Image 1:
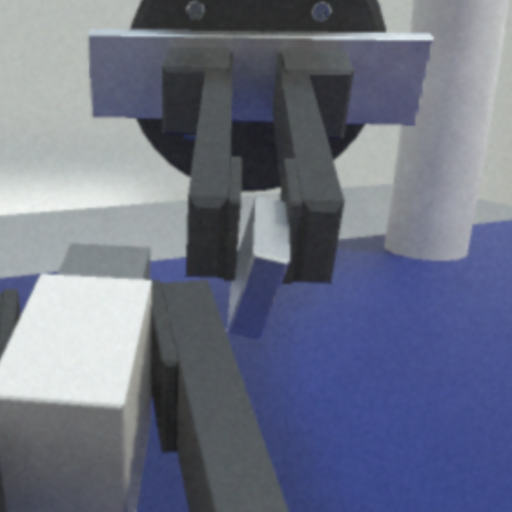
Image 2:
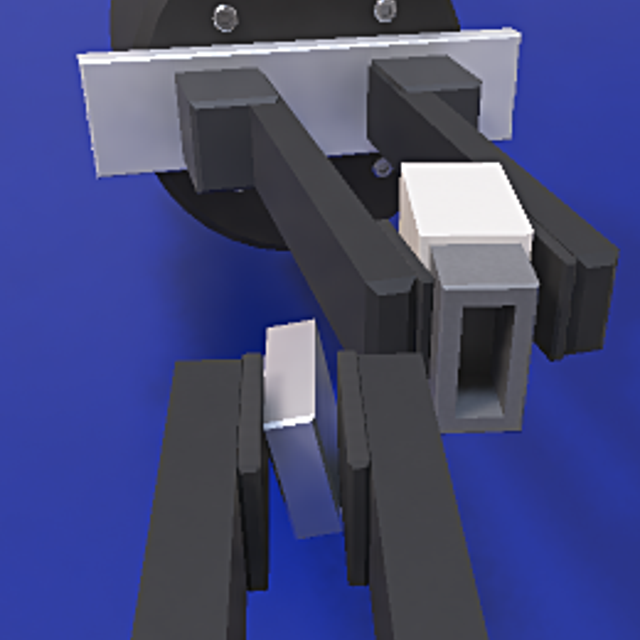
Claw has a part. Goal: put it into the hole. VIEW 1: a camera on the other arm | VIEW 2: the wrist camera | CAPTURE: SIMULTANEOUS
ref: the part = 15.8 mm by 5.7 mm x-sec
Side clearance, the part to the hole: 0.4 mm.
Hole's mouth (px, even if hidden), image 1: [113, 305]
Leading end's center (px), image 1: [257, 299]
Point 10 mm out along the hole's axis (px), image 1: [122, 273]
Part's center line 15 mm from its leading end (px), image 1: [258, 252]
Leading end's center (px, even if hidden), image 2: [306, 377]
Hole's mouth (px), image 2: [484, 364]
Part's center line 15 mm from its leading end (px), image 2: [305, 450]
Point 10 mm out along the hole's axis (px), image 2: [497, 408]
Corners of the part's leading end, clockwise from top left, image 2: [272, 328], [312, 321], [338, 423], [300, 429]
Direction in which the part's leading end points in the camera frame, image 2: [-0.06, -0.57, 0.82]
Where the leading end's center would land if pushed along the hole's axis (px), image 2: [306, 363]
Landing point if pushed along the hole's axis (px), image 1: [257, 310]
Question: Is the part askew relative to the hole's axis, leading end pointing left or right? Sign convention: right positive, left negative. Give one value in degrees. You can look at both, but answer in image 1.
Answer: -1
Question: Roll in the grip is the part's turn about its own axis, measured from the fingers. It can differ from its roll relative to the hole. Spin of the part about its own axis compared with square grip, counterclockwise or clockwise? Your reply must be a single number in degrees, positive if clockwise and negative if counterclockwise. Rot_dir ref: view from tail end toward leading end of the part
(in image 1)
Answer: -11
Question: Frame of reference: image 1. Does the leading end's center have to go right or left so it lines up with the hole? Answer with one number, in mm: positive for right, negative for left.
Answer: -22.4
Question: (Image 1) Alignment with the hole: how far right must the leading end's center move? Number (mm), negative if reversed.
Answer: -22.4
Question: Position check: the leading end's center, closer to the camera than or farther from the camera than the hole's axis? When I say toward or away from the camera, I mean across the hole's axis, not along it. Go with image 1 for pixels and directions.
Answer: Closer
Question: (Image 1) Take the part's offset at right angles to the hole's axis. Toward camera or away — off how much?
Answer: 2.8 mm toward the camera.
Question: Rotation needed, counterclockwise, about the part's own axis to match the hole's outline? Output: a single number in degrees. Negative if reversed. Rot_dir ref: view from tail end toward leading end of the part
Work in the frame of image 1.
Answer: -11
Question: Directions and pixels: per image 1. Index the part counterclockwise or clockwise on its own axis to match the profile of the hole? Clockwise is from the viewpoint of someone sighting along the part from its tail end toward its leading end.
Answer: Clockwise
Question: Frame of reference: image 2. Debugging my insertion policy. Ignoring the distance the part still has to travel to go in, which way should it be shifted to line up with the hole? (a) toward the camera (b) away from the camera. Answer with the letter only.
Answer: b
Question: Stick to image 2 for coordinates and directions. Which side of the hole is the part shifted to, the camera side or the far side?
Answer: The camera side, 4.5 mm.
